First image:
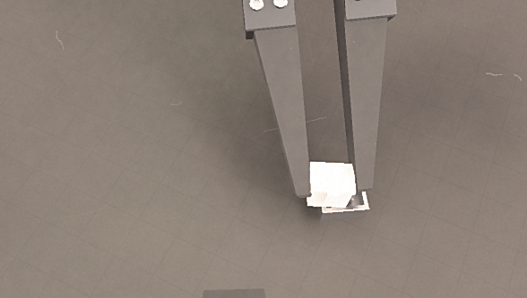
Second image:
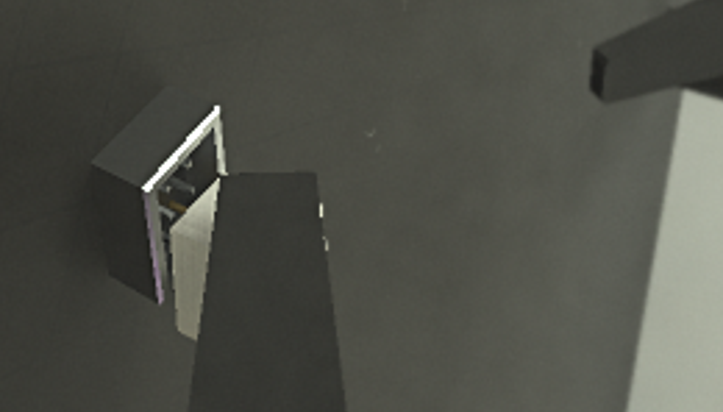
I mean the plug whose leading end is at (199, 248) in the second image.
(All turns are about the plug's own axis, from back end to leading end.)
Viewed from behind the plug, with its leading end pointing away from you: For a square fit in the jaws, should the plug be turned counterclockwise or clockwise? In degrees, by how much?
7° counterclockwise
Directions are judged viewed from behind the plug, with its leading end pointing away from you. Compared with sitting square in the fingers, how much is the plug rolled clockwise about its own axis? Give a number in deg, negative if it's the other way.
+7
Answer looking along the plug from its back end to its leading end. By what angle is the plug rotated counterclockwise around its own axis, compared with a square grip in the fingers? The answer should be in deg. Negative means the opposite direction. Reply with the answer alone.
-7
